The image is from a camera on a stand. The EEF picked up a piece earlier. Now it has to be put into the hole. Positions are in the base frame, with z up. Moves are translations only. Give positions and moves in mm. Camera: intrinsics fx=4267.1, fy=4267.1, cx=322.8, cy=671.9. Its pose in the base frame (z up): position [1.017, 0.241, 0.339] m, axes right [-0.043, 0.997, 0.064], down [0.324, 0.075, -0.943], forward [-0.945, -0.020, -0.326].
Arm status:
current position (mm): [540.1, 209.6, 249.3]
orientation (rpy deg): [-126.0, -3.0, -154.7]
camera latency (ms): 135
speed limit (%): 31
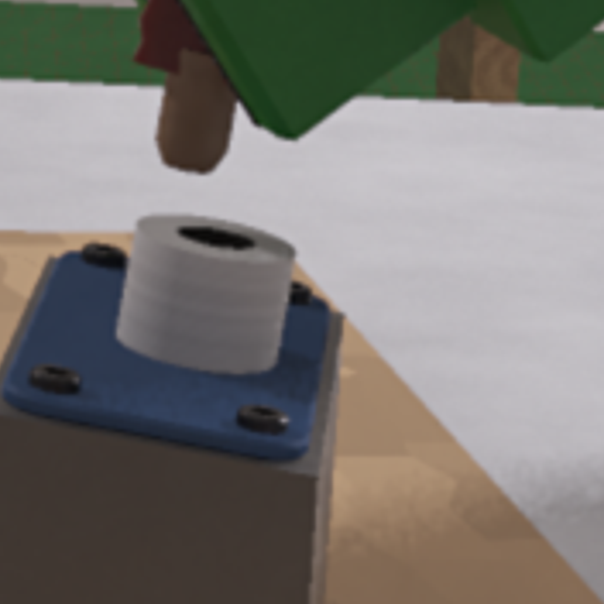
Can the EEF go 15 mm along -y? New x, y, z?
[540.1, 194.6, 249.3]
